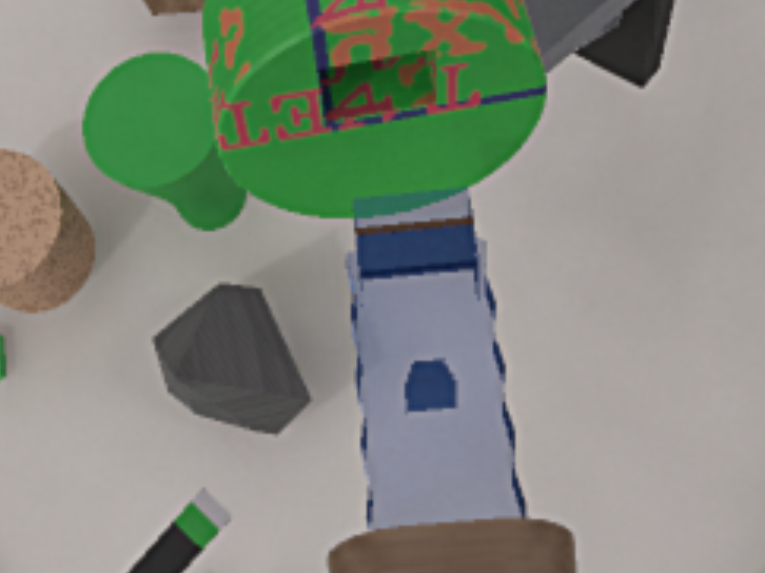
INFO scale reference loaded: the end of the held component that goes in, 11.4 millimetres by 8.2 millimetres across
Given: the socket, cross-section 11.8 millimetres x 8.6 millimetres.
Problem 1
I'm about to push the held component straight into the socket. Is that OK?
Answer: No. Swing the held component's back end 5° to the right and 2° away from the viewer, pivoting on its tip. Move the held component 5 mm toward the viewer. Then guide it straight in.

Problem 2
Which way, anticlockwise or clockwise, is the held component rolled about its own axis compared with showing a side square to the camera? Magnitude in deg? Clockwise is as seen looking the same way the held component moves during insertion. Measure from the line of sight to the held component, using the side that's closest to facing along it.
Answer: Clockwise, 2°
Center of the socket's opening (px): (379, 86)
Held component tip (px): (411, 215)
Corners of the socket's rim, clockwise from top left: (318, 69), (436, 48), (436, 102), (325, 122)
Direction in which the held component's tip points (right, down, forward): [-0.04, -0.85, 0.52]
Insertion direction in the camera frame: [-0.13, -0.86, 0.50]
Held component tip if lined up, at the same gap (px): (400, 186)
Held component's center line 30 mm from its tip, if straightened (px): (472, 495)
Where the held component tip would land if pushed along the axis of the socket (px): (390, 117)
